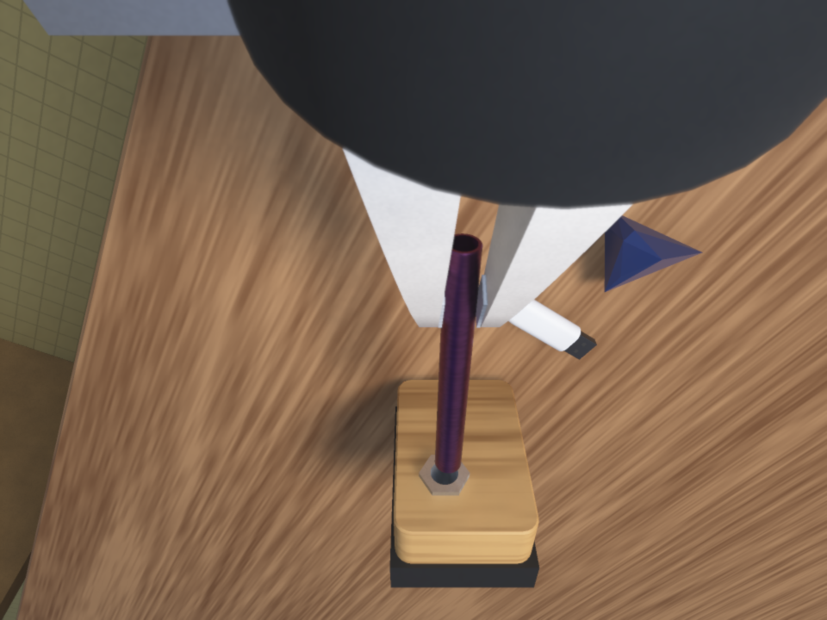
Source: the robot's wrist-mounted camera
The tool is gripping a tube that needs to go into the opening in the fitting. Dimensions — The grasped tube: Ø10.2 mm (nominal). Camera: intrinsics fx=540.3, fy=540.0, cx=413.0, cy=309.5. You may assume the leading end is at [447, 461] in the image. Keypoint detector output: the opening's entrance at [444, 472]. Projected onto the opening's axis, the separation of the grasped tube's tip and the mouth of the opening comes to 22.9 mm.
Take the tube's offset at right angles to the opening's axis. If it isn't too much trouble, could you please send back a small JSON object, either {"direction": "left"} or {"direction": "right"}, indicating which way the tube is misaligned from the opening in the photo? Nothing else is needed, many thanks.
{"direction": "right"}
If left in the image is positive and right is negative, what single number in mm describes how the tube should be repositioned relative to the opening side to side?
+1 mm
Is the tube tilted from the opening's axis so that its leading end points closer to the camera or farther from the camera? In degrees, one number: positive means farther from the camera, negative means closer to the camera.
+3
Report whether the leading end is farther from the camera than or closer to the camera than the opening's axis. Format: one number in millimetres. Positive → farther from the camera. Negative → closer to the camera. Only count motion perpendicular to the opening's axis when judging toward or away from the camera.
-11
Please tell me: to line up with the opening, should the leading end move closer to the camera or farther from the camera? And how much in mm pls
Farther, 11 mm
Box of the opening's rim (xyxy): [430, 461, 458, 484]
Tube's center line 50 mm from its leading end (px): [454, 372]
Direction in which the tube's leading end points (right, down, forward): [0.00, 0.76, 0.65]
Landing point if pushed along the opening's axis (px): [445, 496]
